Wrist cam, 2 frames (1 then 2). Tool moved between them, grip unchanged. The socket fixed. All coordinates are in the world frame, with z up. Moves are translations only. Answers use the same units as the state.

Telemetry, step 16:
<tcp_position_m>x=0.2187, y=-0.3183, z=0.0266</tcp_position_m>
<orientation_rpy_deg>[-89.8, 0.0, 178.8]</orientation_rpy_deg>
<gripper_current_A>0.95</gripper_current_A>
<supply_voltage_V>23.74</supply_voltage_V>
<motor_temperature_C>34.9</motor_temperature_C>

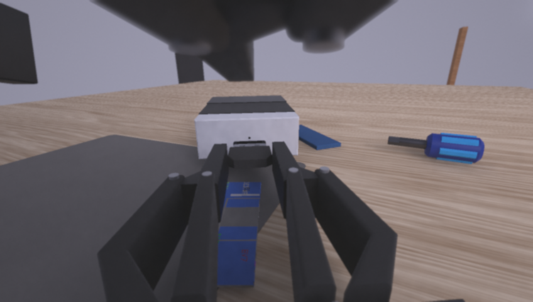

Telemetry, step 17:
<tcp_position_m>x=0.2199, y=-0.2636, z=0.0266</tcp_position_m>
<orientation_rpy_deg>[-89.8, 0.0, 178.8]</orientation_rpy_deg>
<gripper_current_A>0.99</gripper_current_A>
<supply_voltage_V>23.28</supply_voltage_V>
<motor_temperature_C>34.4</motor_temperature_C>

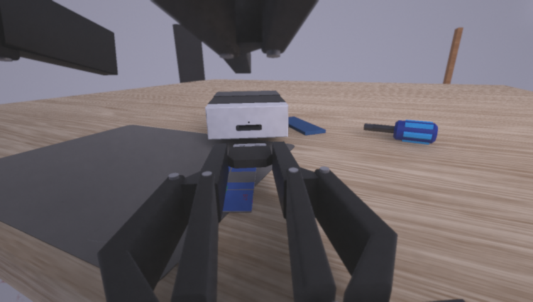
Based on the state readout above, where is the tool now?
x=0.2199, y=-0.2636, z=0.0266

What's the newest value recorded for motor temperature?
34.4 C
